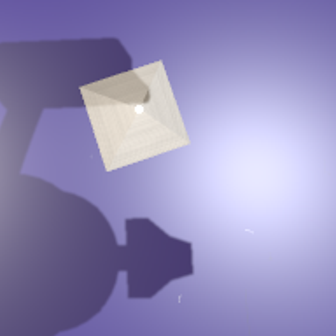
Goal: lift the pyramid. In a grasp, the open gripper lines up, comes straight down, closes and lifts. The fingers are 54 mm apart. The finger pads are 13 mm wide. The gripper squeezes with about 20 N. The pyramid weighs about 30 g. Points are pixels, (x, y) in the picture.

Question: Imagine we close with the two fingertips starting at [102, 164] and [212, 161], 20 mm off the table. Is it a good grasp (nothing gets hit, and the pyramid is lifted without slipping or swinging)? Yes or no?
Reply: No
